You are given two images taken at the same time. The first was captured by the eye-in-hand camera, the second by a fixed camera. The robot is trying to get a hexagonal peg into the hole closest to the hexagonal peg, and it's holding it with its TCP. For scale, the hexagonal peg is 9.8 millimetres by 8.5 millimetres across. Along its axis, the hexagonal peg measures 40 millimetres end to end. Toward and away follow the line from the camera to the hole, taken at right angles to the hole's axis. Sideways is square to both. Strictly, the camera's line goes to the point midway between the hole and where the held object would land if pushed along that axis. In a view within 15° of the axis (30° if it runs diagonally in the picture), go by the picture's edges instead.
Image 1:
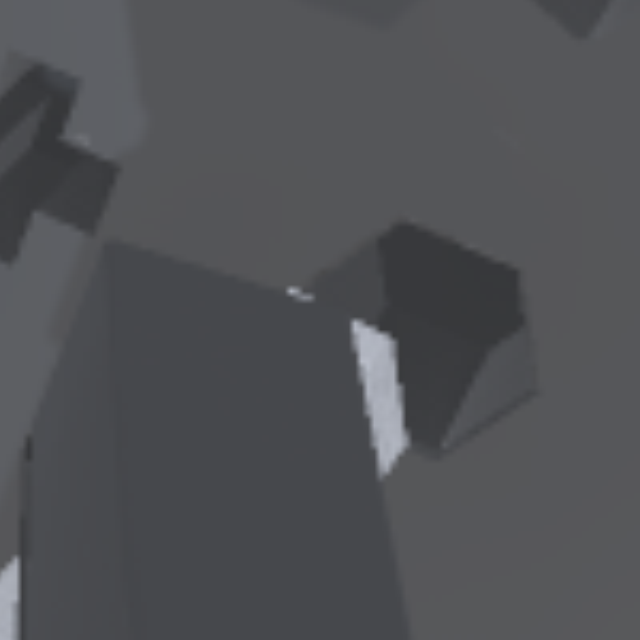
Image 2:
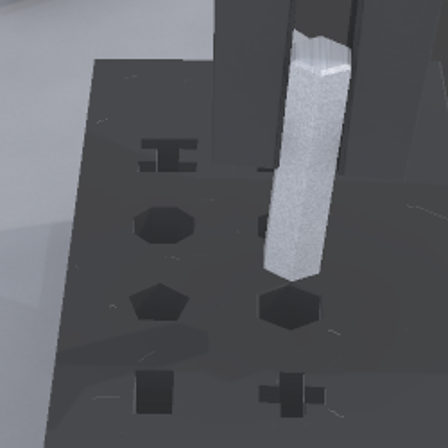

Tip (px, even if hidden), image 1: (310, 388)
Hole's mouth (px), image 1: (419, 339)
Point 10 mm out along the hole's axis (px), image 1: (377, 410)
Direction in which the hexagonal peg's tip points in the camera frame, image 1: [0.36, -0.38, 0.85]
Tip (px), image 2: (291, 263)
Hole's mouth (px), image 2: (289, 305)
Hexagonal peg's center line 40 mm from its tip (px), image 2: (321, 53)
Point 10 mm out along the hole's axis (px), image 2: (291, 256)
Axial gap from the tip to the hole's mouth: 11 mm
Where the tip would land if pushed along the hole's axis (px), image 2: (289, 317)
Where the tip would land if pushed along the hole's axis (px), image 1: (360, 310)
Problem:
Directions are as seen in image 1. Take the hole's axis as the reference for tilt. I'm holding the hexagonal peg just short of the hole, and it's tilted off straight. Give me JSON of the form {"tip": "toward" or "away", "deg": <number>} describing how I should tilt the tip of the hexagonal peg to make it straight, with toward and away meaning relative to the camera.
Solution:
{"tip": "away", "deg": 5}
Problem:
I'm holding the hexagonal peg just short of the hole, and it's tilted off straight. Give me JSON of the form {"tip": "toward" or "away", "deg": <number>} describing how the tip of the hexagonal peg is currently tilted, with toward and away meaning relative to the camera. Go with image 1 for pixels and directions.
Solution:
{"tip": "toward", "deg": 5}
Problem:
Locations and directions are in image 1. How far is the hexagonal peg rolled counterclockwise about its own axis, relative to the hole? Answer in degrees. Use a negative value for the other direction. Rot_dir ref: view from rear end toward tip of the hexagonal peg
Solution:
-1
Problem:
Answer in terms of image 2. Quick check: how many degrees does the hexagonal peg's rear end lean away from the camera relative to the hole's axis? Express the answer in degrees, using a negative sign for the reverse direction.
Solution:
-4
